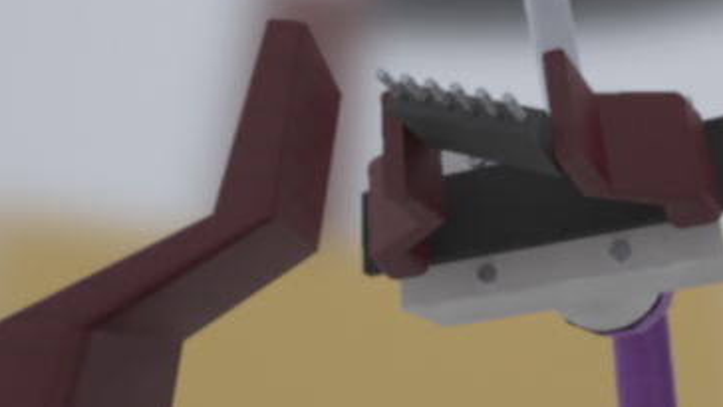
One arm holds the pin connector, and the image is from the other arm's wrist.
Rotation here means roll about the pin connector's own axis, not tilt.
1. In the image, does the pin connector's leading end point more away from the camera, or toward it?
Toward

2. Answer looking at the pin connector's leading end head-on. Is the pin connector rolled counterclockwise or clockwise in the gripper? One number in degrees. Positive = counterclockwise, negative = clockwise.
-24.7
